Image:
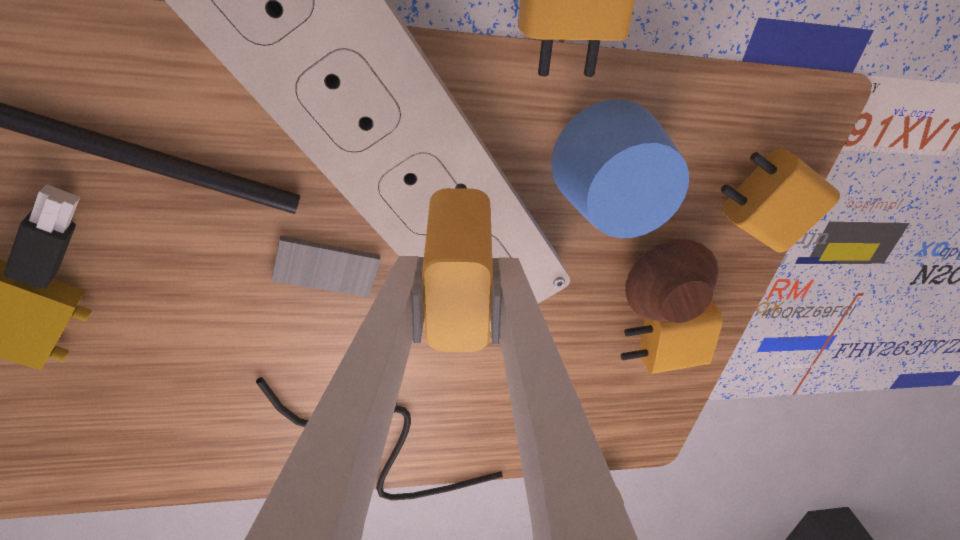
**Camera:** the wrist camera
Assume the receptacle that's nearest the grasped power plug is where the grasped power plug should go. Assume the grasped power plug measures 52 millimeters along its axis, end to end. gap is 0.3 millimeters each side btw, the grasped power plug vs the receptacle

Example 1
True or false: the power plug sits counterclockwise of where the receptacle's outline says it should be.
False.
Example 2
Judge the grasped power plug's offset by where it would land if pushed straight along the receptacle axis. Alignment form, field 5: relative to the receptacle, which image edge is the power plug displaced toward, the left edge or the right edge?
Right edge
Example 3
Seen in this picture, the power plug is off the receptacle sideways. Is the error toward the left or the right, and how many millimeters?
Toward the right, 12.8 mm
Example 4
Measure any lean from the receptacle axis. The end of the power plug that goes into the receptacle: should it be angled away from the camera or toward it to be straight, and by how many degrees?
Away from the camera, 3.9°
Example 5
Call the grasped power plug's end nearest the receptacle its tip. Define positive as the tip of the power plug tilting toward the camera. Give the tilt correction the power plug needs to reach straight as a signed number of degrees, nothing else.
-3.9
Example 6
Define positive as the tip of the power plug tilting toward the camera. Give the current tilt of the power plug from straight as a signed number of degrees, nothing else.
3.9
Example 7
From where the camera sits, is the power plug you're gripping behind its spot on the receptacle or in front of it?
In front
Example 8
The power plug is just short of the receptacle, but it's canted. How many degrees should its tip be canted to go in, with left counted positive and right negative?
+11.0°
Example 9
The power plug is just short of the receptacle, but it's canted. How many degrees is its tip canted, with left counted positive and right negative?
-11.0°
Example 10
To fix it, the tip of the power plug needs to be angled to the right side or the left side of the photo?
It needs to be angled to the left side.
